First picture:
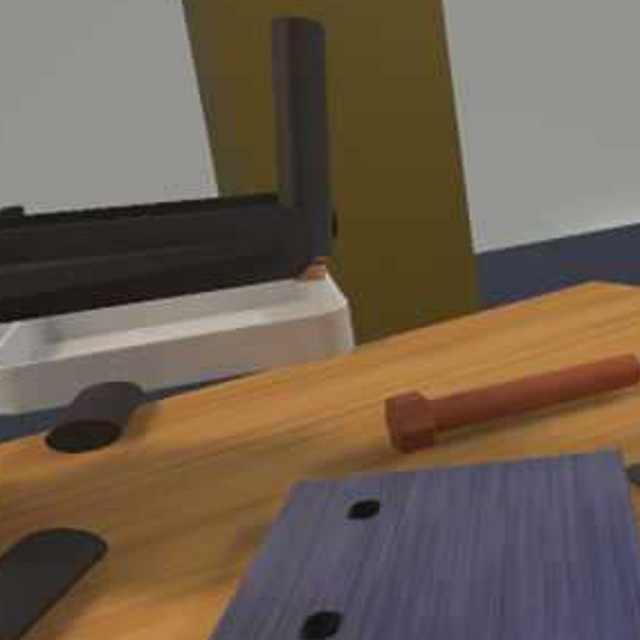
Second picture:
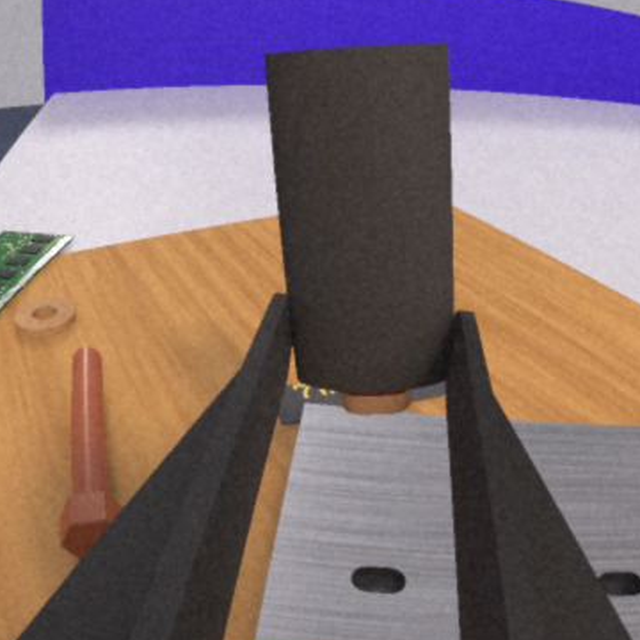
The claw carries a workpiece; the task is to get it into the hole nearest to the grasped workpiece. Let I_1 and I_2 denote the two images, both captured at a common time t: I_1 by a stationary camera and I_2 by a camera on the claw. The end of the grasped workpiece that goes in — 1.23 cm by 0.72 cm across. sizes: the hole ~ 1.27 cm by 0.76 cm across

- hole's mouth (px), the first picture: (364, 509)
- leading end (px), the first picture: (308, 280)
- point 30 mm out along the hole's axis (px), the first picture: (345, 395)
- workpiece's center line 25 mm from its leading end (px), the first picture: (304, 173)
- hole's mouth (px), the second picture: (378, 579)
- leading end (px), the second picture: (376, 403)
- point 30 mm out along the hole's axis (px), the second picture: (390, 496)
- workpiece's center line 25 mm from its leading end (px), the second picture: (367, 265)
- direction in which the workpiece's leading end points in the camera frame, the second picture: [0.05, 0.94, 0.35]
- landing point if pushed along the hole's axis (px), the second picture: (356, 595)
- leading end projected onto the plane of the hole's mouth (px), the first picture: (347, 504)
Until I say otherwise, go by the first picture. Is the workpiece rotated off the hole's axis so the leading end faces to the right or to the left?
left
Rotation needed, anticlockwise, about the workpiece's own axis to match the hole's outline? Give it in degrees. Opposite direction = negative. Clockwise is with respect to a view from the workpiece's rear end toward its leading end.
0
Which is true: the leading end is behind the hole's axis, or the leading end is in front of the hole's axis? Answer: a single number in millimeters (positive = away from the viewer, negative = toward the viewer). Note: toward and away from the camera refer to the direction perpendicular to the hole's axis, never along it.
6
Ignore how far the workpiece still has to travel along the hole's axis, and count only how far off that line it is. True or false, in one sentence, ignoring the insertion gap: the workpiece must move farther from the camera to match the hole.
False, it must not move farther from the camera.
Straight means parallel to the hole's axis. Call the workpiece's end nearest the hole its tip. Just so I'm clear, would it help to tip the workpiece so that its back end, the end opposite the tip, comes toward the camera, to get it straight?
Yes
